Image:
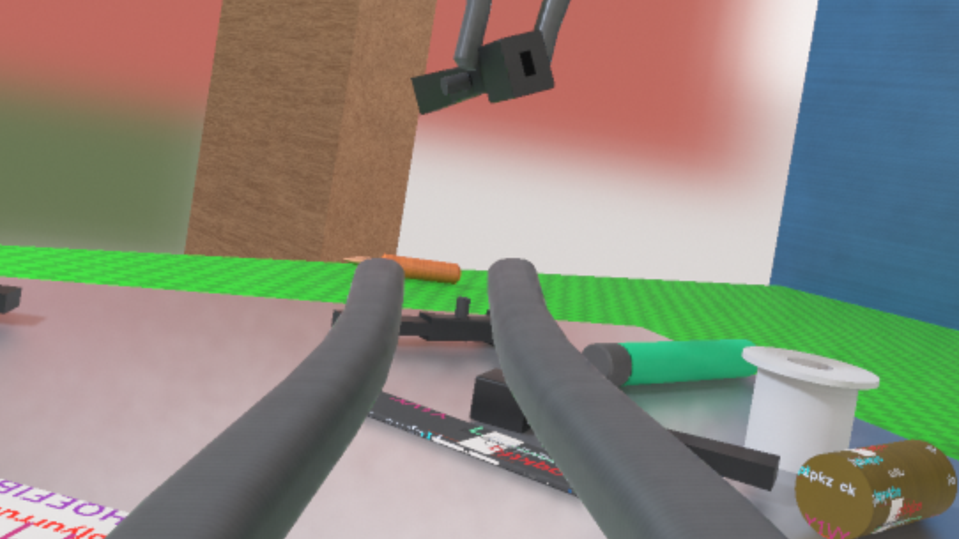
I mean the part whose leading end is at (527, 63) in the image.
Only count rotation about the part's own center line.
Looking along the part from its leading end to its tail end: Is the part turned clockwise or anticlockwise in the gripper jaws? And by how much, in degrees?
Anticlockwise, 29°
